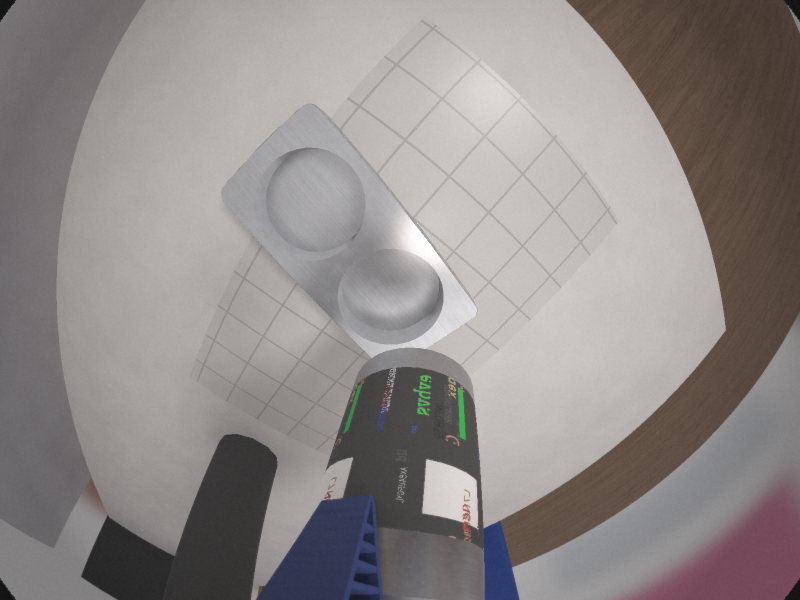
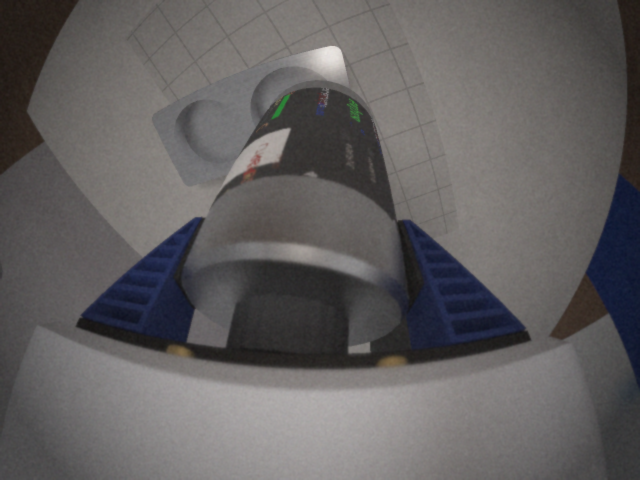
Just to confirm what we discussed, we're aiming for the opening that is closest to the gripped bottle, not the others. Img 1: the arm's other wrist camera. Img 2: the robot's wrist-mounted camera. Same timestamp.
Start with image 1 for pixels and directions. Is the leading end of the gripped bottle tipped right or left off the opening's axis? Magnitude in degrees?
Right, 9°

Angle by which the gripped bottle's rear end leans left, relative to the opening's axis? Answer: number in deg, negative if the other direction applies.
9

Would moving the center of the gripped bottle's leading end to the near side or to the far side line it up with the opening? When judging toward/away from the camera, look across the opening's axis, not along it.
Near side

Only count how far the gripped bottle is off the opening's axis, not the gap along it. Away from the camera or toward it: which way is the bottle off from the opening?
away
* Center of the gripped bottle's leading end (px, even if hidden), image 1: (413, 392)
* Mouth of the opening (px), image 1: (390, 300)
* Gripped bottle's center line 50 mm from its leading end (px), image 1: (403, 477)
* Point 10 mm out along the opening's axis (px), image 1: (390, 307)
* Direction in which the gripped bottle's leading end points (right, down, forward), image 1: [0.11, -0.46, 0.88]
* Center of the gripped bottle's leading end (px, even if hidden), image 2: (319, 131)
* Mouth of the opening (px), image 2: (293, 109)
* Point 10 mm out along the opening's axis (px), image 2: (291, 112)
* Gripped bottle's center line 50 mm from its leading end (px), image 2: (310, 188)
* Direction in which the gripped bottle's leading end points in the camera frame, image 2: [0.07, -0.77, 0.63]
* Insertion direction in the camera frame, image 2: [0.04, -0.67, 0.74]
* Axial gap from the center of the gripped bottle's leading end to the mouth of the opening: 64.9 mm
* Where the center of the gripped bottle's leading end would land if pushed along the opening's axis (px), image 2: (322, 107)
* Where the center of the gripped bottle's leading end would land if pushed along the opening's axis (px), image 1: (406, 326)

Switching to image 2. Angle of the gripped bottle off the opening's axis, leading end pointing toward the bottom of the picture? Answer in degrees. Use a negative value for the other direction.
-9

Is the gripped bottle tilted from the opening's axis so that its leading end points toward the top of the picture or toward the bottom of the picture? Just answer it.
Up
